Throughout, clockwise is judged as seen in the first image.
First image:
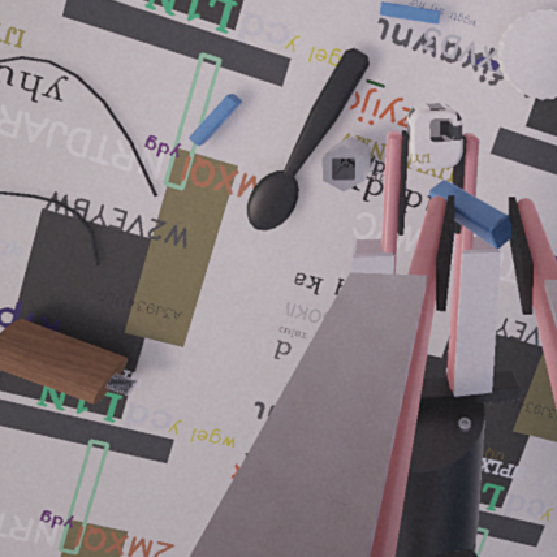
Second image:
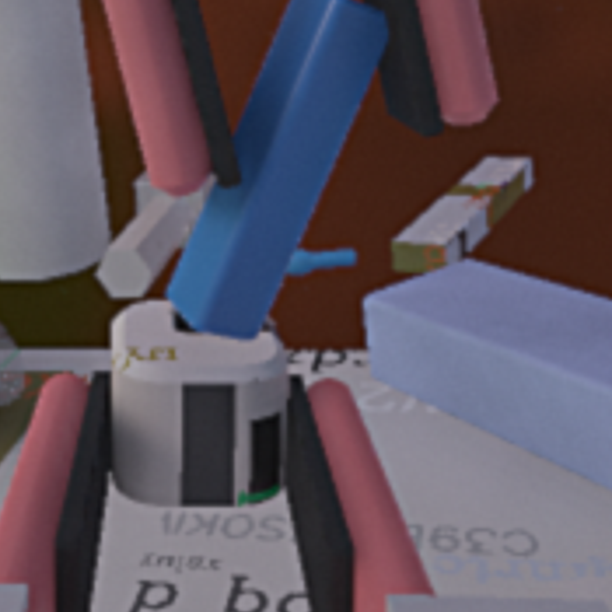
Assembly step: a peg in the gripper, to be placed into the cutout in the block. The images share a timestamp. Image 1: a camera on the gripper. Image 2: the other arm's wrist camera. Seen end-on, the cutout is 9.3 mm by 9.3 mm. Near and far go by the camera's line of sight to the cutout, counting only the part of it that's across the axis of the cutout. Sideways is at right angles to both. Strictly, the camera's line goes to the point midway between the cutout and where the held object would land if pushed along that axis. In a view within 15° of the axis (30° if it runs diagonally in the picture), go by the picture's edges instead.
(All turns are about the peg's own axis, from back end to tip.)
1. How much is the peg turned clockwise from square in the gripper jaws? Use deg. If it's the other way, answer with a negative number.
-24

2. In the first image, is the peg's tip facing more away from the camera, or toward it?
Away

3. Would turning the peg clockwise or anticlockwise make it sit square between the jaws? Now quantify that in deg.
Clockwise, 24°
